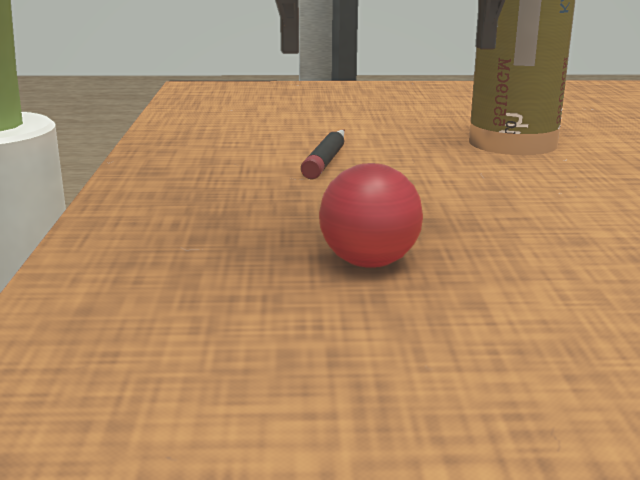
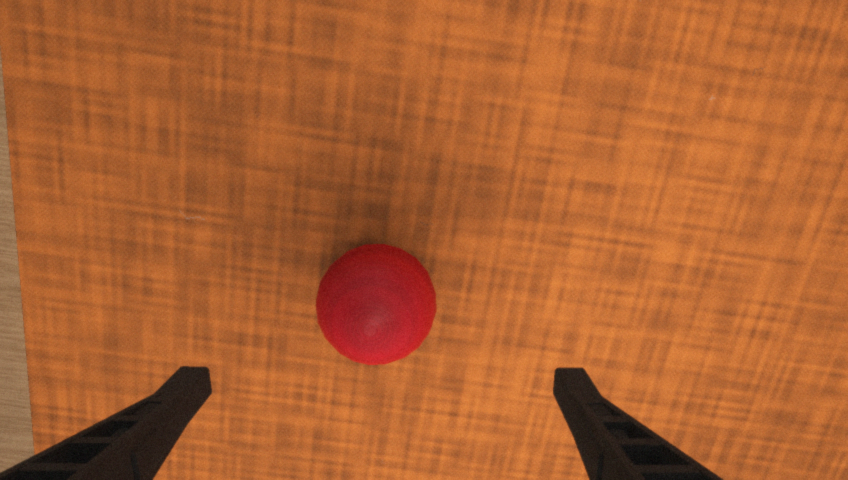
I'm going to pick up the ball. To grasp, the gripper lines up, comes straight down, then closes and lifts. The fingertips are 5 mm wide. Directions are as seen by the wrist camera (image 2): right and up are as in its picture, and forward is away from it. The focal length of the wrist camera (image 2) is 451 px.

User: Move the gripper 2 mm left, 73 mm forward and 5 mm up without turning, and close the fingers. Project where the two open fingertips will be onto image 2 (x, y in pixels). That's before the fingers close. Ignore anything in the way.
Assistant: (292, 310) and (496, 310)

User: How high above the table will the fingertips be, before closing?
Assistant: 25 mm

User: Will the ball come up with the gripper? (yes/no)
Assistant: yes

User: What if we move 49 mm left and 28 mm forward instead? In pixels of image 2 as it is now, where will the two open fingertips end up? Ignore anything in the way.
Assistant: (94, 351) and (365, 351)

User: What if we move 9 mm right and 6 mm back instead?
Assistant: (237, 388) and (600, 389)
